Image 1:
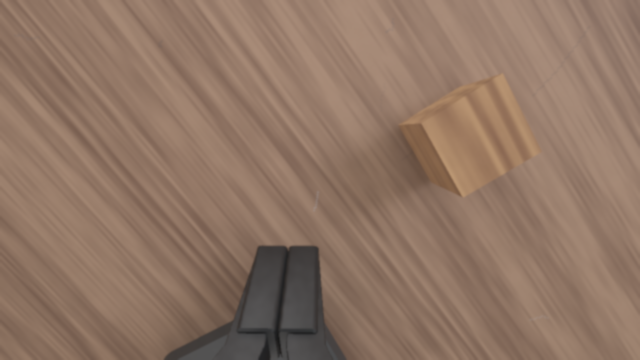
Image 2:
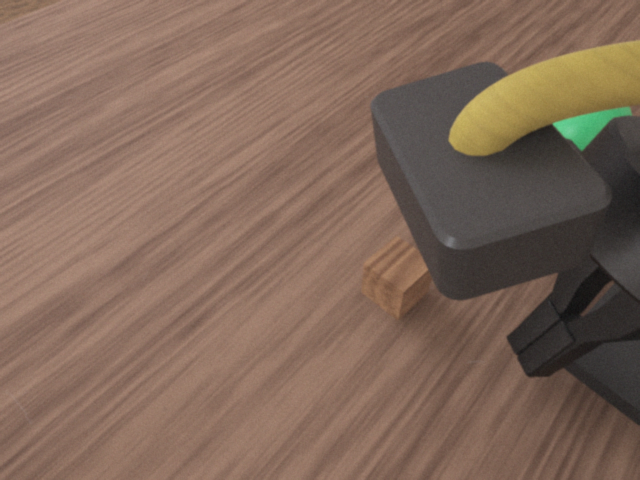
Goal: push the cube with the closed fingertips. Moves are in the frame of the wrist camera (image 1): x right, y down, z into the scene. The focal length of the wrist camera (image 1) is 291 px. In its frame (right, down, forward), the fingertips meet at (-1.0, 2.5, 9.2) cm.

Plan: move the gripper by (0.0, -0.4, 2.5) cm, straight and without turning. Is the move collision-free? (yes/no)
no
